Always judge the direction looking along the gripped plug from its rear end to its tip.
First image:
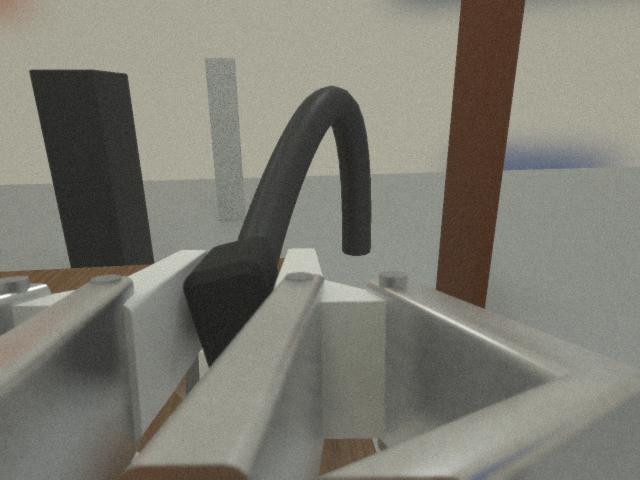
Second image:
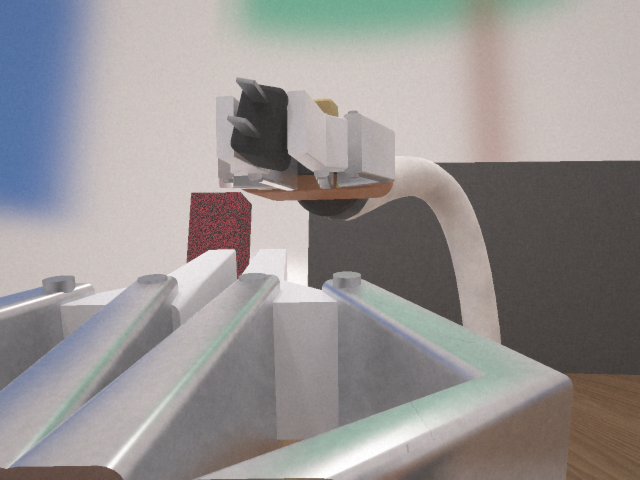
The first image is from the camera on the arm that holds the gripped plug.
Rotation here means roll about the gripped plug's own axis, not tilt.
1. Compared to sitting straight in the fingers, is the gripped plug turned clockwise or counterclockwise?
counterclockwise
